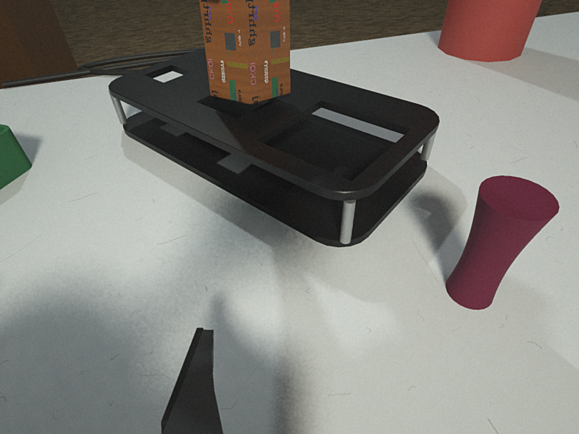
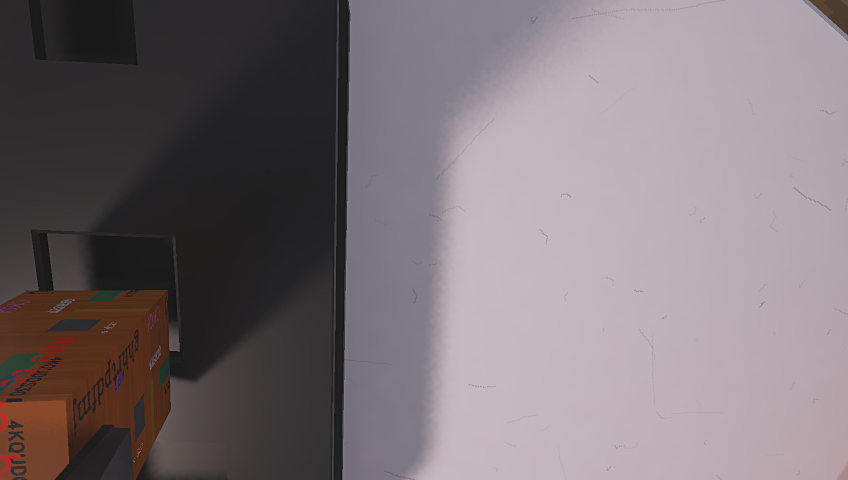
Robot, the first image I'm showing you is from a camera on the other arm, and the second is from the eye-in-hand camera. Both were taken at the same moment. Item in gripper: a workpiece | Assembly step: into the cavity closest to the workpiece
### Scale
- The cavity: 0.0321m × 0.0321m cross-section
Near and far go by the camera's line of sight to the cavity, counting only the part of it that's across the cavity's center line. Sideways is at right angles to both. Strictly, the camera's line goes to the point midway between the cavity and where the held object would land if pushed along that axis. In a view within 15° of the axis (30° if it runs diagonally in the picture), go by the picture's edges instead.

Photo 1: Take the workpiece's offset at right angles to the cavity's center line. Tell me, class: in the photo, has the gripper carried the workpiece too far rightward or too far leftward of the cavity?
It has carried it too far rightward.

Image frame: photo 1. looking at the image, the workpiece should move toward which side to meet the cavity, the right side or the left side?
the left side

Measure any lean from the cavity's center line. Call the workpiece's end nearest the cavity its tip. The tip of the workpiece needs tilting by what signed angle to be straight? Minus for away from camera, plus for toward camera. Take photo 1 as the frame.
-11°

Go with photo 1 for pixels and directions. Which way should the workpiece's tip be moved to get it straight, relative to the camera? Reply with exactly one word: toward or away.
away

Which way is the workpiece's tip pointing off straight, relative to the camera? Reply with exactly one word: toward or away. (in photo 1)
toward

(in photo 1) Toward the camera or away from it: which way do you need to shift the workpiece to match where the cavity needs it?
Away

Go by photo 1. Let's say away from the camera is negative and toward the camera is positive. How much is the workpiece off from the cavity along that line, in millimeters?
+9 mm

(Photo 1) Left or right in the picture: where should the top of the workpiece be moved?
Left

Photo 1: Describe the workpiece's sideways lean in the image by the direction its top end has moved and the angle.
Right, 2°
